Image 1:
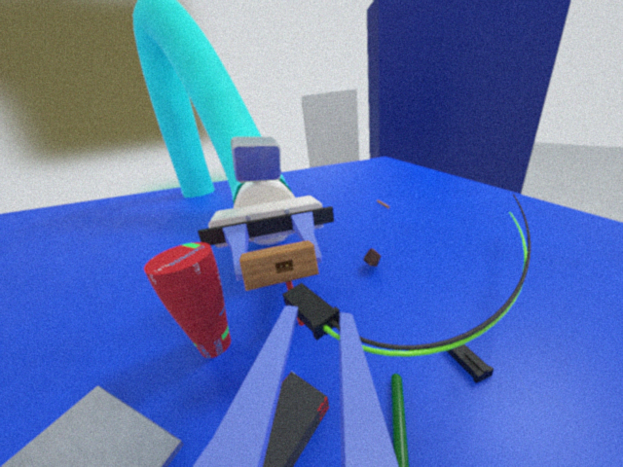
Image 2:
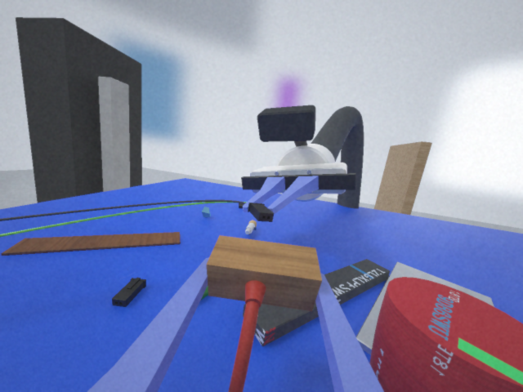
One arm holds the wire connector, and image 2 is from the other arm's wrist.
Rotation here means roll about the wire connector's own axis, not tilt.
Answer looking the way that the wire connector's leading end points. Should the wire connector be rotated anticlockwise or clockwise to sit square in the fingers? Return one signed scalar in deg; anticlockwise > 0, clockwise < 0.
-16
